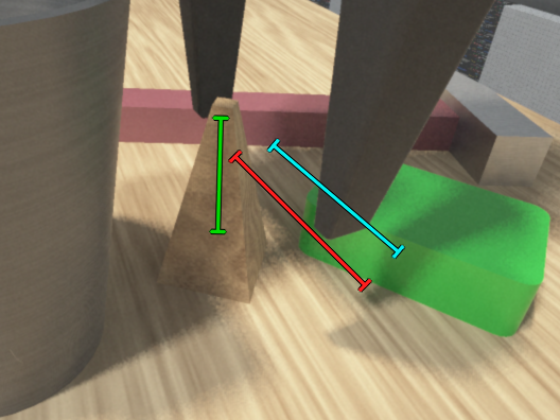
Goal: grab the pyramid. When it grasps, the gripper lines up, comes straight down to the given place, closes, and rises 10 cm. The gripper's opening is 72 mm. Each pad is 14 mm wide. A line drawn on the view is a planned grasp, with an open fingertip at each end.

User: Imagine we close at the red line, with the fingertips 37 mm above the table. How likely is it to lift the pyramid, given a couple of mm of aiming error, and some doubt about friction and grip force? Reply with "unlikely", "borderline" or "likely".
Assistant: unlikely
